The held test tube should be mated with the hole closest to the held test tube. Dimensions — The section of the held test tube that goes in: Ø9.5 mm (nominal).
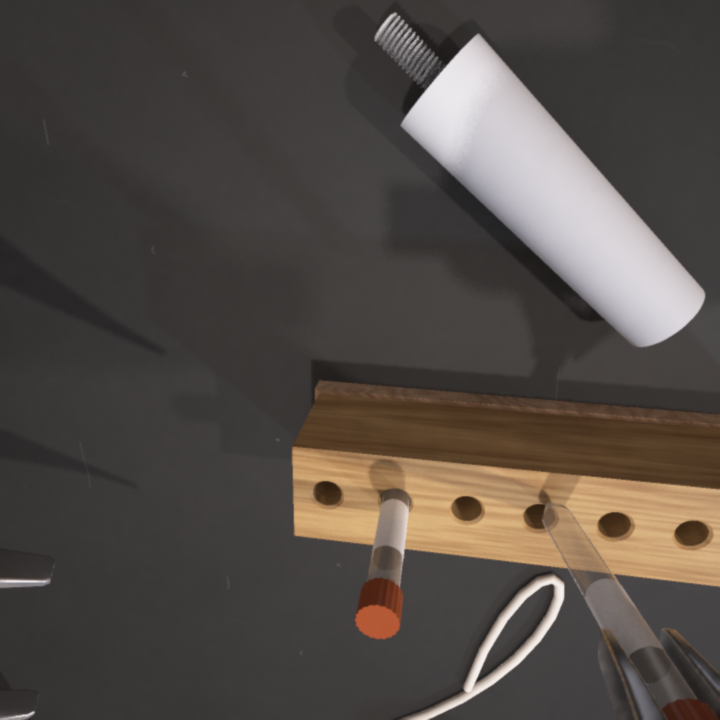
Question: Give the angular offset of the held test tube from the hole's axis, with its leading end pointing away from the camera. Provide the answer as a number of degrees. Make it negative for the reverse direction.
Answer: +6
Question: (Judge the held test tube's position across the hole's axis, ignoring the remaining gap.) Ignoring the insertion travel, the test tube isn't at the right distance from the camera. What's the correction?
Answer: Move it farther from the camera.
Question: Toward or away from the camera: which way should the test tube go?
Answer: Away from the camera
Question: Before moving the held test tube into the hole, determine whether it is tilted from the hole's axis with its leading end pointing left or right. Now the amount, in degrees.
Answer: 9 deg left
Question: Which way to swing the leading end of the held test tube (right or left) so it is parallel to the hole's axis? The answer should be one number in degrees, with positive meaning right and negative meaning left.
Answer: +9
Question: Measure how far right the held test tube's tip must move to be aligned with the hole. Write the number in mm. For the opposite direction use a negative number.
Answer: -4
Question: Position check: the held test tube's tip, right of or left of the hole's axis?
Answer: right
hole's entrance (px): (539, 518)
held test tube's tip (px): (549, 505)
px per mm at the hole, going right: 3.1
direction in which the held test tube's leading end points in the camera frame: [0.01, -0.24, 0.97]
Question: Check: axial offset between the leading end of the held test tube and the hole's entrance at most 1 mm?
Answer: yes
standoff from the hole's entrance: 0 mm
